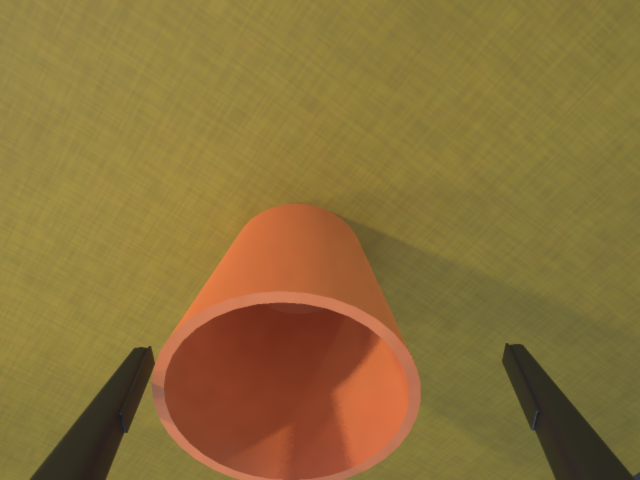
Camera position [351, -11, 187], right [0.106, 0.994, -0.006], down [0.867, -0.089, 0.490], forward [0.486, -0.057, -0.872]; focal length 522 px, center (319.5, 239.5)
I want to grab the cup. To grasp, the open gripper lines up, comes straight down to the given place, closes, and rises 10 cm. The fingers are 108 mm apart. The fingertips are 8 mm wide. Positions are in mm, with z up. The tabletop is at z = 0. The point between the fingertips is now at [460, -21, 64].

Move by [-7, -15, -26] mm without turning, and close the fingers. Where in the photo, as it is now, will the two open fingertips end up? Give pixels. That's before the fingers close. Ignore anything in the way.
[126, 292] and [438, 289]

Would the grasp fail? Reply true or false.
false
